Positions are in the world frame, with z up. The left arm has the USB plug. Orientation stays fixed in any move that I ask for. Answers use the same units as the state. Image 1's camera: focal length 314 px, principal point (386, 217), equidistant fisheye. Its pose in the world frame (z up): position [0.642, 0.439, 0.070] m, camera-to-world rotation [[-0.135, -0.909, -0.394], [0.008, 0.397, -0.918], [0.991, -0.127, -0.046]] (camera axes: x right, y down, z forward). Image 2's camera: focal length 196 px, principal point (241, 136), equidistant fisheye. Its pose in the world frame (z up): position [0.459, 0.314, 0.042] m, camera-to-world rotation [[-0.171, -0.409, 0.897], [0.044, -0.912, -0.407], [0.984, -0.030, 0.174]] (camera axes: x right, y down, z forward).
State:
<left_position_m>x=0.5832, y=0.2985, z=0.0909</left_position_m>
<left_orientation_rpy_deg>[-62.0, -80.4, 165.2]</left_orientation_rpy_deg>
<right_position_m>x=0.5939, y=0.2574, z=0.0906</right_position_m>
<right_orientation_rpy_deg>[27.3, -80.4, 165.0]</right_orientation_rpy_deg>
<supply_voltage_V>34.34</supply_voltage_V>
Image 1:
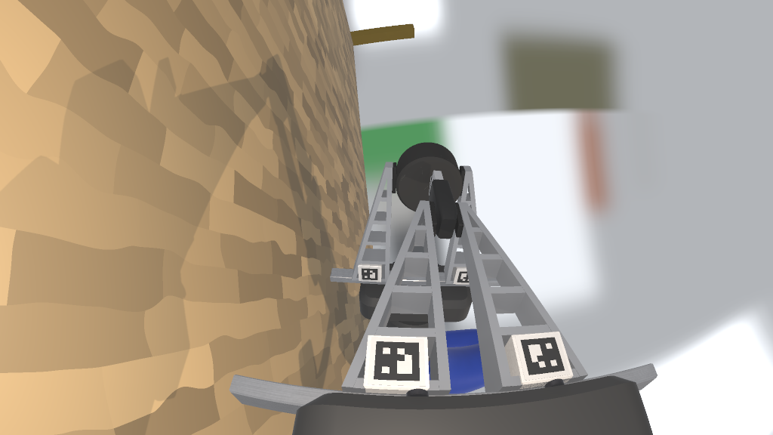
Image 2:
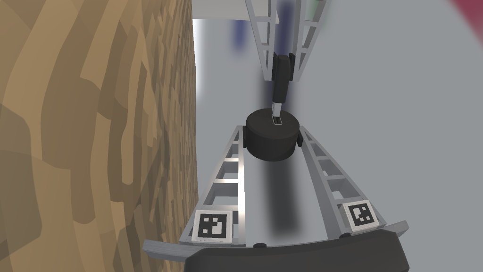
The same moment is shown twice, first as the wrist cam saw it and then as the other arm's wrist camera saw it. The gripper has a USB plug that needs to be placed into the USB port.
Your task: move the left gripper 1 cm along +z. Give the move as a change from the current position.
x=0.0000, y=0.0000, z=0.0100
